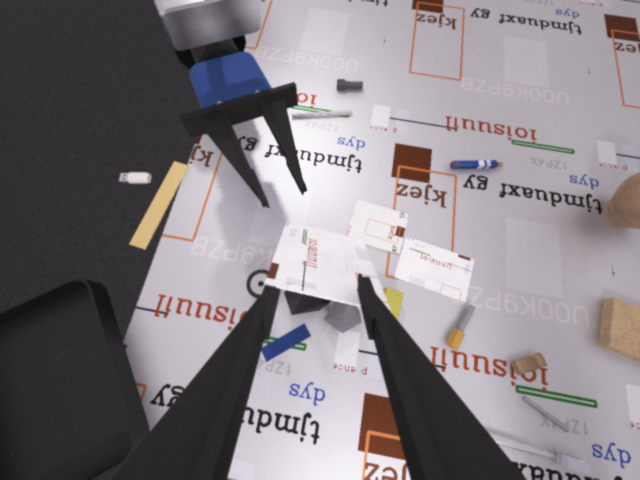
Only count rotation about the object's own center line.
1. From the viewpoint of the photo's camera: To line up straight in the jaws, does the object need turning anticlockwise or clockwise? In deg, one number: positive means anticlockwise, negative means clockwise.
15
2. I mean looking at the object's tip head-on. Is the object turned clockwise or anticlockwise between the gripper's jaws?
anticlockwise
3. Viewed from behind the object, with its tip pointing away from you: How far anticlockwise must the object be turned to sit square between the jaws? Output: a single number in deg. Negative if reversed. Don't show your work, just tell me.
15
